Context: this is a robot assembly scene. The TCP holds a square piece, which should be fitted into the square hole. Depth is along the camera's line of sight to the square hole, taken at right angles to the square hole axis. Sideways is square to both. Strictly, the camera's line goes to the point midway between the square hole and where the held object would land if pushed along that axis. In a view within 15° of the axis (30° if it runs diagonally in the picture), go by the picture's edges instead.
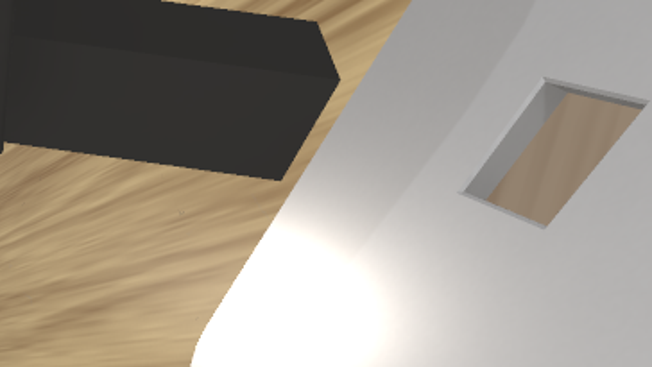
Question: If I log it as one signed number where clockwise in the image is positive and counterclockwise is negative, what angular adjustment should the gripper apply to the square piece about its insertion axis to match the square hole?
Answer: -22°
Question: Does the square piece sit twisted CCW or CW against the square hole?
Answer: It sits twisted 22° CW.
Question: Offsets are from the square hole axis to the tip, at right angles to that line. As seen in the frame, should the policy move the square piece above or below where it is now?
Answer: Above
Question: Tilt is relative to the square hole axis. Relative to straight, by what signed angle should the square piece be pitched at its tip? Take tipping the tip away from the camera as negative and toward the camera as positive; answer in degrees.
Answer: -10°
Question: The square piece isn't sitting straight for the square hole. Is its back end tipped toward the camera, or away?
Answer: Away
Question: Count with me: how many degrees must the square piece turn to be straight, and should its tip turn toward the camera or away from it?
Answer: 10 degrees, away from the camera.
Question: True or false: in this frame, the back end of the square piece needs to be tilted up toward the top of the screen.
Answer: True
